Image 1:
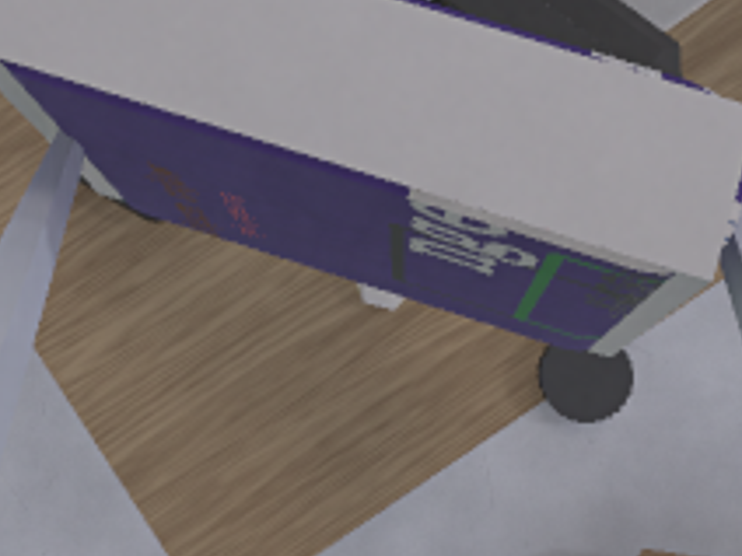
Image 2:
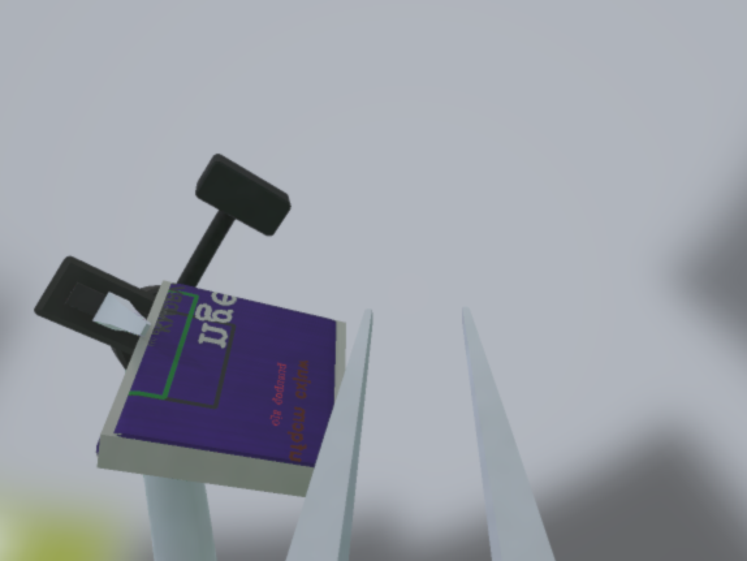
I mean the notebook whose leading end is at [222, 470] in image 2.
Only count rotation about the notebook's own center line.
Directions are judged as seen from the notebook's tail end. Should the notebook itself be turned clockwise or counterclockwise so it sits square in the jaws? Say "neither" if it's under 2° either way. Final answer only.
counterclockwise
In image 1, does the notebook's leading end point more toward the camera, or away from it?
away
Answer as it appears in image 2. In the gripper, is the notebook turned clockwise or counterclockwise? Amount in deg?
19° counterclockwise
